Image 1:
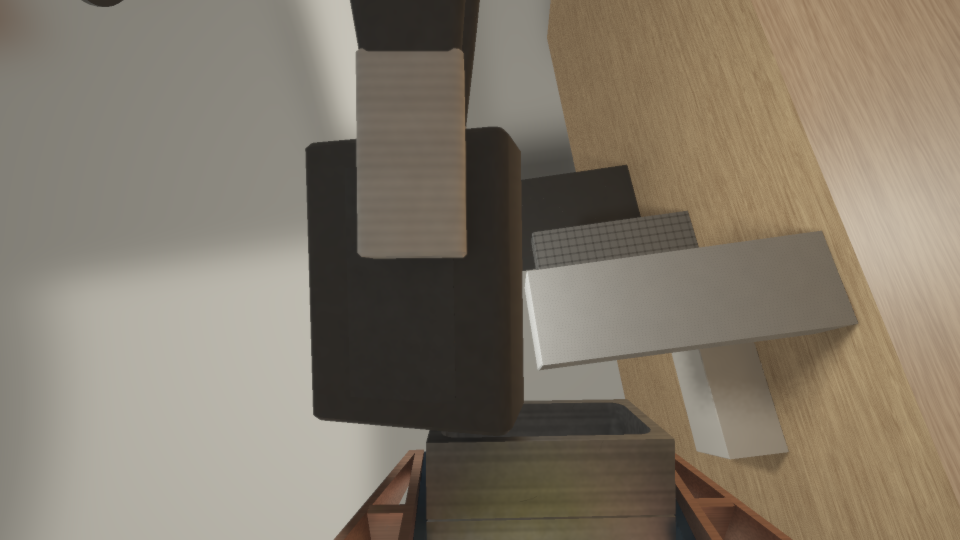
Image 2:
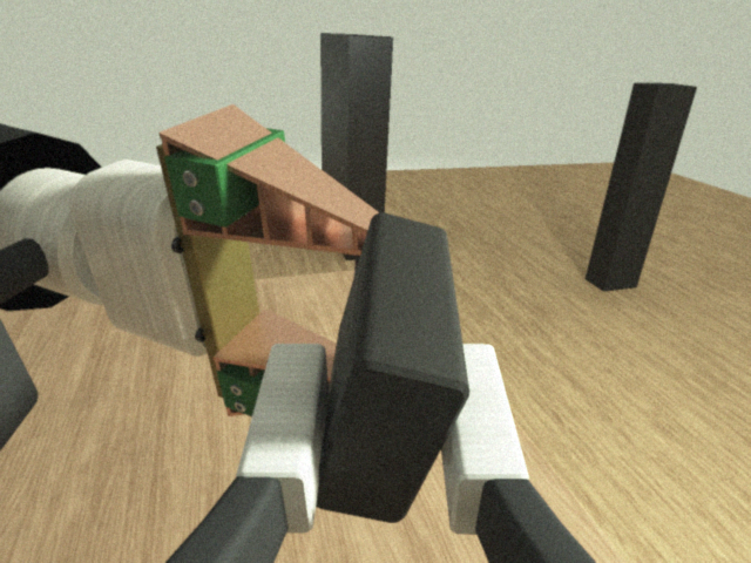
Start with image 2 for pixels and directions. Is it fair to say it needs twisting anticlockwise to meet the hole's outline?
Yes

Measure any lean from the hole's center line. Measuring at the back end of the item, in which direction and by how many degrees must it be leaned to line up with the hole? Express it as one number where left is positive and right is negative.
-2°

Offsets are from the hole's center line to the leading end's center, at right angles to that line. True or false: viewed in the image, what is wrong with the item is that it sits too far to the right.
False

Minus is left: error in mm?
-2 mm

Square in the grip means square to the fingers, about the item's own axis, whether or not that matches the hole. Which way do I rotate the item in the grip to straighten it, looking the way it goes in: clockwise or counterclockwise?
counterclockwise

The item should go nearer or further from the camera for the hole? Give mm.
Further, 23 mm.

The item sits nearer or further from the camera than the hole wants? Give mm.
Nearer, 23 mm.

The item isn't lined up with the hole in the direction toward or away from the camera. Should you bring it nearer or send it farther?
Farther
